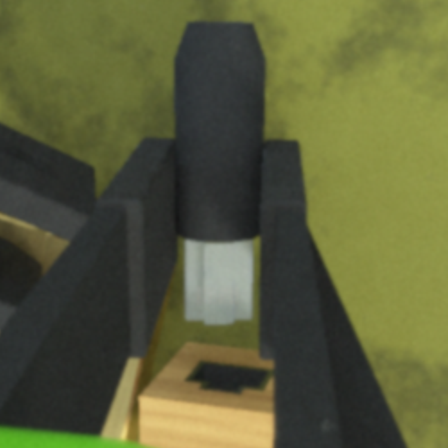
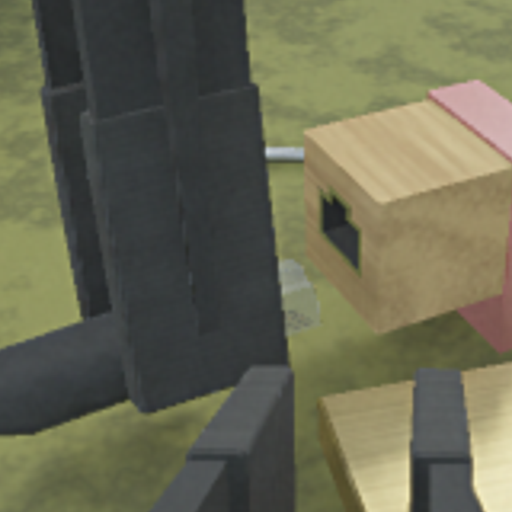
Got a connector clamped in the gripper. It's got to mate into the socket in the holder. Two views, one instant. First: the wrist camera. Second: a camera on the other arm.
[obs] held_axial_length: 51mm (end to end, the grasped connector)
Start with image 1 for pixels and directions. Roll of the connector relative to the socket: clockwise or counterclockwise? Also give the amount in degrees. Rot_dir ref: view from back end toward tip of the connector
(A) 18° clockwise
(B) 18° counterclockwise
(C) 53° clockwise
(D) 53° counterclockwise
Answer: B
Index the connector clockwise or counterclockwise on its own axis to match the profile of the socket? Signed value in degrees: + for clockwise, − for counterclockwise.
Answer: 18
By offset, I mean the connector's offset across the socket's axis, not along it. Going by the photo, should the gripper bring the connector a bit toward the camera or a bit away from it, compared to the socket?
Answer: A bit toward the camera, 7.3 mm.
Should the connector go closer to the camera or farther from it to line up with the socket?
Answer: Closer
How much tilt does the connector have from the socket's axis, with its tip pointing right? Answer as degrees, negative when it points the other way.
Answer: 0
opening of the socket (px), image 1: (230, 375)
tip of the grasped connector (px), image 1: (218, 313)
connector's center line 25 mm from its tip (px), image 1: (219, 177)
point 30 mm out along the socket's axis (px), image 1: (232, 208)
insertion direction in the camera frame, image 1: [-0.02, 0.97, 0.23]
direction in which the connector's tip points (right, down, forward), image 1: [-0.02, 0.97, 0.23]
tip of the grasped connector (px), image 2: (302, 295)
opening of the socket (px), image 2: (339, 231)
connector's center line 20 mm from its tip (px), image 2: (180, 335)
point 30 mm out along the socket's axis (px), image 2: (156, 288)
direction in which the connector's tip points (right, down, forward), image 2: [0.86, -0.33, 0.40]
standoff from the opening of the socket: 8.6 mm
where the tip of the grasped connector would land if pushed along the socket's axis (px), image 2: (352, 279)
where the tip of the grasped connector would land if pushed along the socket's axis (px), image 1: (217, 358)
